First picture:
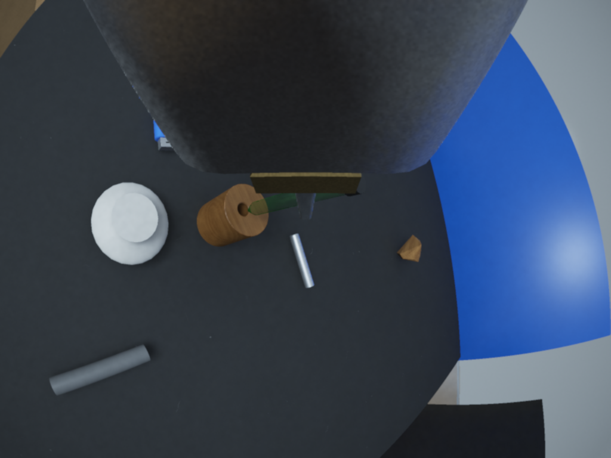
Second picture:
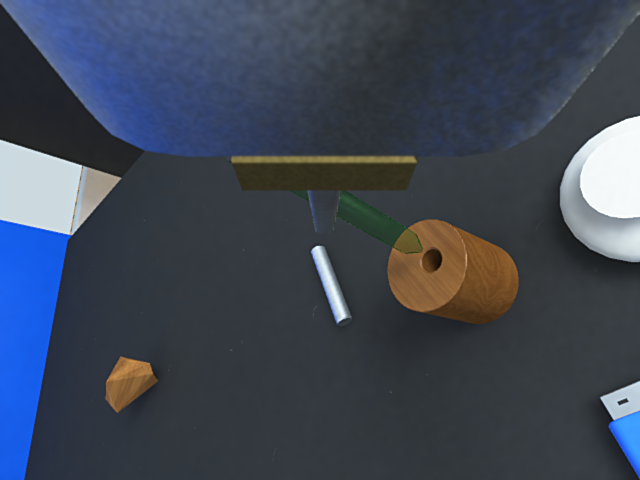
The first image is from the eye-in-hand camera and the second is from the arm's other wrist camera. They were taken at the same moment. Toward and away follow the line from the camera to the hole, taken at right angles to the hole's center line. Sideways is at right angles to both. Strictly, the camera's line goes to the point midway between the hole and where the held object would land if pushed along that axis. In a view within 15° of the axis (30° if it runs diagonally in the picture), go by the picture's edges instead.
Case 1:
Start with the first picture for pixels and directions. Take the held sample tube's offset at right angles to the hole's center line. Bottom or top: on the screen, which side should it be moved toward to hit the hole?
top
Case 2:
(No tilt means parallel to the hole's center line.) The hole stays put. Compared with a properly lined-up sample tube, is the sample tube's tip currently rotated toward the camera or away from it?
The tip is rotated 5° away from the camera.
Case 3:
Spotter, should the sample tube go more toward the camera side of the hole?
No
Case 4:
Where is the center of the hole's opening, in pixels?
(243, 209)
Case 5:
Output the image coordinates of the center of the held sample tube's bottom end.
(248, 210)
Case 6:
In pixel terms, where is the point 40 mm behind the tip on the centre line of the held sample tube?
(290, 199)
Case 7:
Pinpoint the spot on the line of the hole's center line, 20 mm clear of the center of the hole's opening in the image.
(262, 200)
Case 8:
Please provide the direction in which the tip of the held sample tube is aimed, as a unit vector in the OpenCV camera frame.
[-0.71, 0.12, 0.69]
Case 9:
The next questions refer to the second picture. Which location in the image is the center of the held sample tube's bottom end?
(420, 249)
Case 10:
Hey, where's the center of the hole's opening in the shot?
(430, 260)
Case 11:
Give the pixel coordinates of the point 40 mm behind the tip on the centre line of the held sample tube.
(349, 208)
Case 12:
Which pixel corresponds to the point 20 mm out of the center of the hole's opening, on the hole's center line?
(398, 248)
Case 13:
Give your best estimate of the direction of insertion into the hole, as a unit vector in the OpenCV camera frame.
[0.73, 0.24, 0.64]
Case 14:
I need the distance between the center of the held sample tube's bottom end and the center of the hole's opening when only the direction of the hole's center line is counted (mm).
6.6 mm
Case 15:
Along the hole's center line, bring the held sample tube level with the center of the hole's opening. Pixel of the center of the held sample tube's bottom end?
(430, 253)
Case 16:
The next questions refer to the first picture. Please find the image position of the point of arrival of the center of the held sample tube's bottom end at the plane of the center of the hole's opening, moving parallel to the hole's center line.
(243, 212)
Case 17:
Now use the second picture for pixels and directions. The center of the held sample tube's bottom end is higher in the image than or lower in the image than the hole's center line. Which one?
Higher
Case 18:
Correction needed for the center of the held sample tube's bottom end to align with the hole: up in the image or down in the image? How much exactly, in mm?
Down, 2.4 mm
